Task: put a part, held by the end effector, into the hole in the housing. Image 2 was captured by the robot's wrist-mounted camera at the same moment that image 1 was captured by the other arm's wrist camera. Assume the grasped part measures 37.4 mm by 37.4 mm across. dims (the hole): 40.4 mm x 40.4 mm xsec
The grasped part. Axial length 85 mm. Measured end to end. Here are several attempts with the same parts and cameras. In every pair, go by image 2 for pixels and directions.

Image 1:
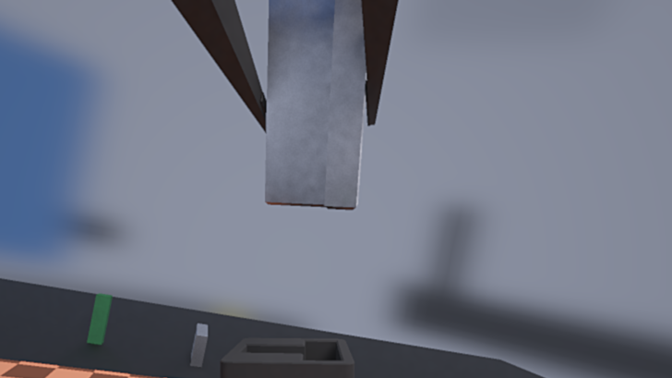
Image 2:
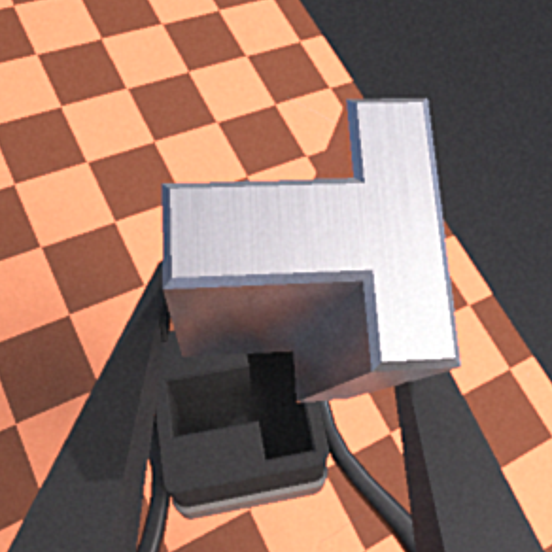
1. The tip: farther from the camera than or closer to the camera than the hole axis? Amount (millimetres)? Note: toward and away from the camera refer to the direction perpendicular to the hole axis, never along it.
0.2 mm farther
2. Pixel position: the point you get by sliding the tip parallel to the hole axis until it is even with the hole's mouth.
[264, 391]

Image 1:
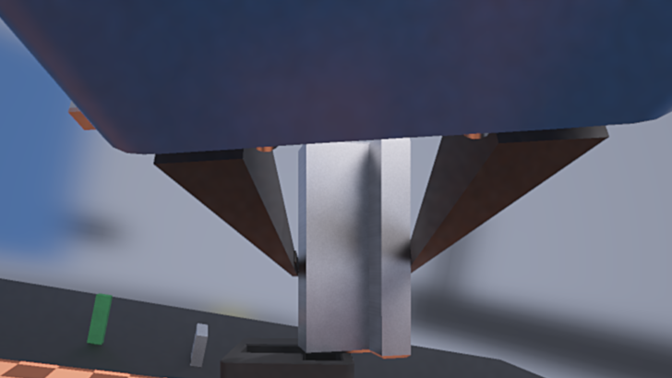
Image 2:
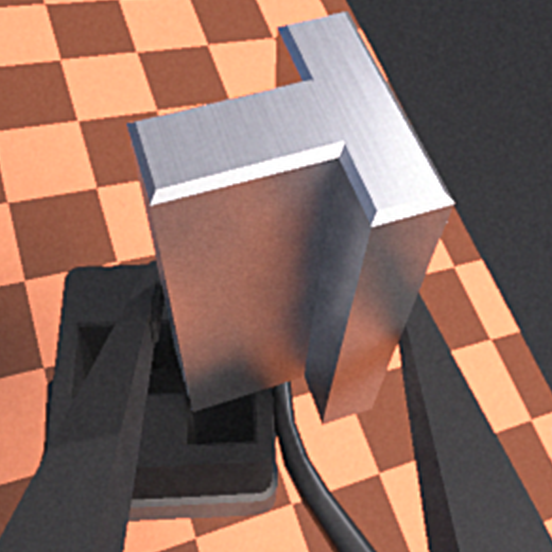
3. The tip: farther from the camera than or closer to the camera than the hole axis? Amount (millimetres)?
4.1 mm closer
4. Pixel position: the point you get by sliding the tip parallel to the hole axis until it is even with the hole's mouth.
[264, 359]
